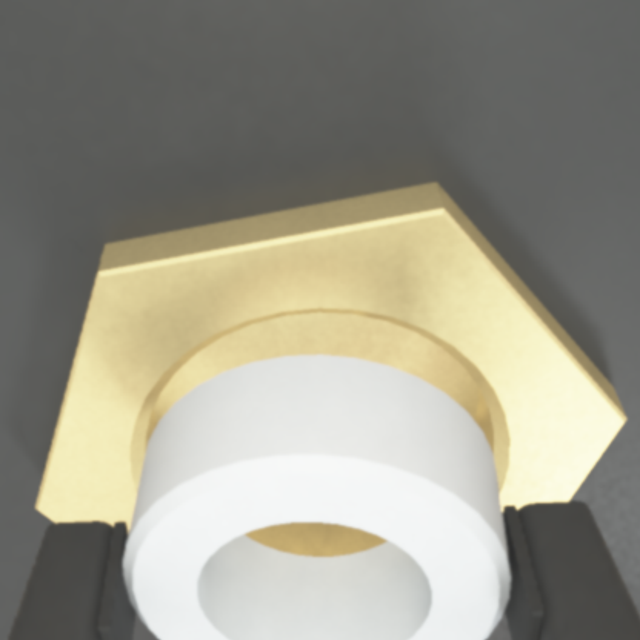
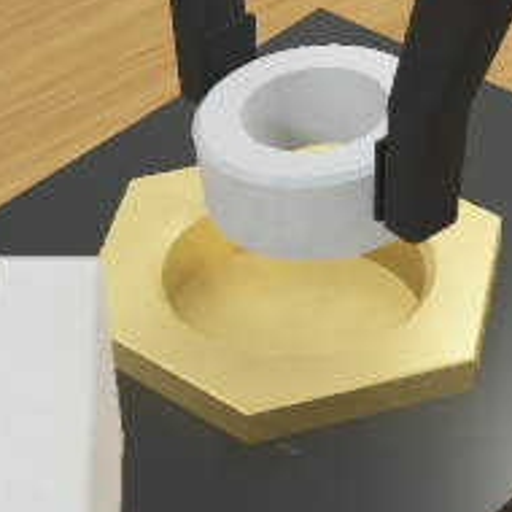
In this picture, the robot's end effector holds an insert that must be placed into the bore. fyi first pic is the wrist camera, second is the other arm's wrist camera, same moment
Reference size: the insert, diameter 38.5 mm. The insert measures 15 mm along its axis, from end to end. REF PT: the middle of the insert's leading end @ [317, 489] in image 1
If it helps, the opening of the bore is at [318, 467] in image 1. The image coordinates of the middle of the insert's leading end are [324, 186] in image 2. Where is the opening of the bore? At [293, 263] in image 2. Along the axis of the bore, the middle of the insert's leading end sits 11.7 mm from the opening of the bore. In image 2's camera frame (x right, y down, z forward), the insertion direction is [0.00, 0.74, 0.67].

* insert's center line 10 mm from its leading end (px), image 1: [314, 560]
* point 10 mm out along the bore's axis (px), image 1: [322, 524]
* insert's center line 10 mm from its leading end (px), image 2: [317, 134]
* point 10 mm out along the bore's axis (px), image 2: [292, 213]
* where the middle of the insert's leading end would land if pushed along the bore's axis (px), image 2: [325, 244]
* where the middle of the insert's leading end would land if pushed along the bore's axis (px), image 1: [313, 422]
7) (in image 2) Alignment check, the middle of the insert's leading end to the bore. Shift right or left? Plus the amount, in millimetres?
5 mm left
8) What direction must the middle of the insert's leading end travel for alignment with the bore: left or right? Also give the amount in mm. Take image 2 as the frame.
5 mm left
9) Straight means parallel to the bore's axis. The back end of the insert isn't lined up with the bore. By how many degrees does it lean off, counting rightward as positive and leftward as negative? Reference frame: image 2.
-5.9°
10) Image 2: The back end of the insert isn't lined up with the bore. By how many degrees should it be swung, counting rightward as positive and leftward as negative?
+5.9°
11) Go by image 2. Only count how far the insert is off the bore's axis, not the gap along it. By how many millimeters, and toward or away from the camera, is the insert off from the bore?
5 mm away from the camera.
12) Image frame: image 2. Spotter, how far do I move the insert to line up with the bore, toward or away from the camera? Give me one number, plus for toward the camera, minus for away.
+5 mm
